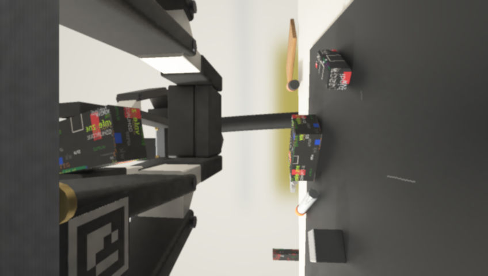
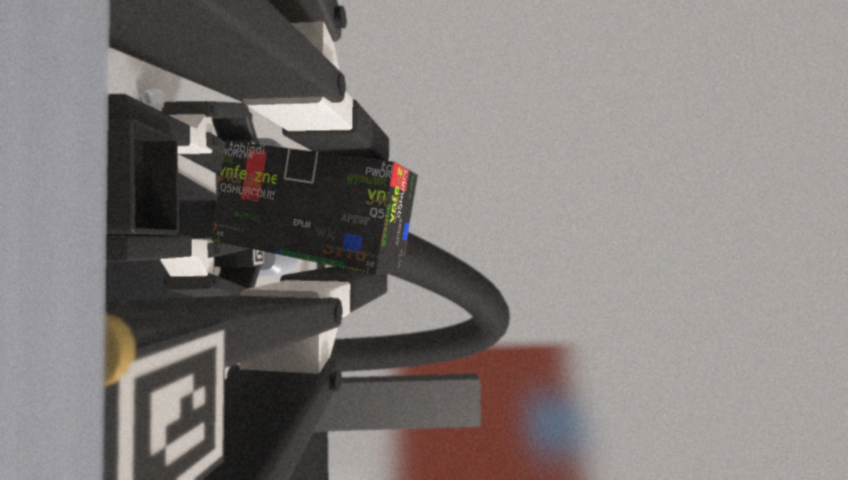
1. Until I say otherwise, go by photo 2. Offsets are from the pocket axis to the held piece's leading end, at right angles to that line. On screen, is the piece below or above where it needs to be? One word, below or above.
below

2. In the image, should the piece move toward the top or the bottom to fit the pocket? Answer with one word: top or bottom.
top

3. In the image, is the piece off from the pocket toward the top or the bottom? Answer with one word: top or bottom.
bottom

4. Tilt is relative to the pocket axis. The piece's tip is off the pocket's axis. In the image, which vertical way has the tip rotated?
Up

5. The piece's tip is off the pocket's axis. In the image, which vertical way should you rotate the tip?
Down

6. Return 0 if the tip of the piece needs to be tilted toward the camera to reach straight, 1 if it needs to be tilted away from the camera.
0

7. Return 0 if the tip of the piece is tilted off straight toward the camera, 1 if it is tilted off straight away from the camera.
1

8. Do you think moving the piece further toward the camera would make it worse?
Yes
